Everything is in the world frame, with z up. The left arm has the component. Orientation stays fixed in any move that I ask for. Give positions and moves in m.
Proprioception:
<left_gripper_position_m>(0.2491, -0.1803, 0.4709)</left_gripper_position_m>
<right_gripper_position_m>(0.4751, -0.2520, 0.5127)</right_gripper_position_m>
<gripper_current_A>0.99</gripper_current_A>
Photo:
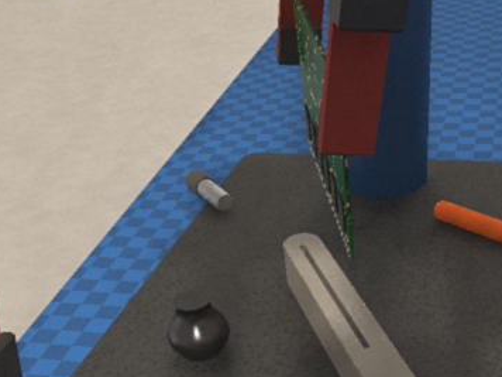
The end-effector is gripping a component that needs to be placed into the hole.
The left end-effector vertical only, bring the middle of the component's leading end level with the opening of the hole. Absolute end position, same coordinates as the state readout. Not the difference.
(0.2491, -0.1803, 0.4311)
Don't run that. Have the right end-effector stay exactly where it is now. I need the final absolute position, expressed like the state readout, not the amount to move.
(0.4751, -0.2520, 0.5127)
